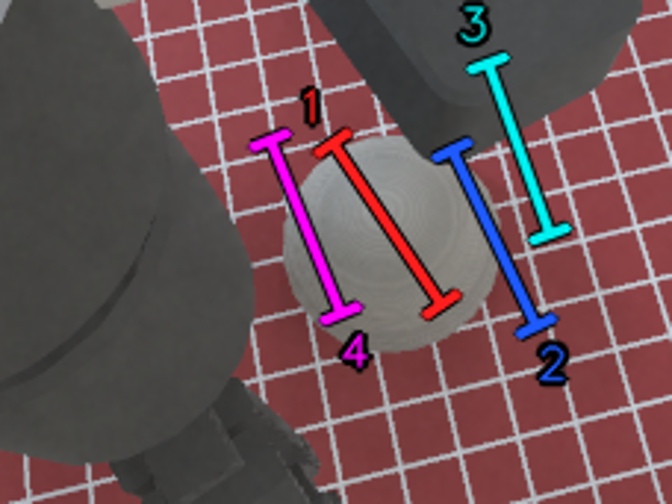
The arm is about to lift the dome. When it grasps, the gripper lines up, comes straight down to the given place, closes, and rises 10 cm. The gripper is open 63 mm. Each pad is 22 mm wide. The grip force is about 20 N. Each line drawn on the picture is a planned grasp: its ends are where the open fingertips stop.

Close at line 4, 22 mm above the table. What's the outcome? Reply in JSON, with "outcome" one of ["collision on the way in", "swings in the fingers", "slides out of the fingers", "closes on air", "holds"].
{"outcome": "collision on the way in"}
